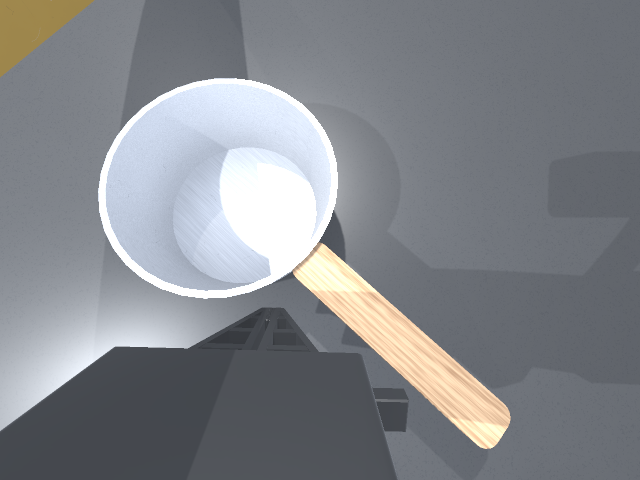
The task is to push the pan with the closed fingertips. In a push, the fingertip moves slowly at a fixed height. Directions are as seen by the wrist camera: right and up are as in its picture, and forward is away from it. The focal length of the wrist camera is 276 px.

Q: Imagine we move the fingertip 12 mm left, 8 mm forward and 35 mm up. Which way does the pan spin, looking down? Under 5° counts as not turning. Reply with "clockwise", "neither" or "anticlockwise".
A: neither
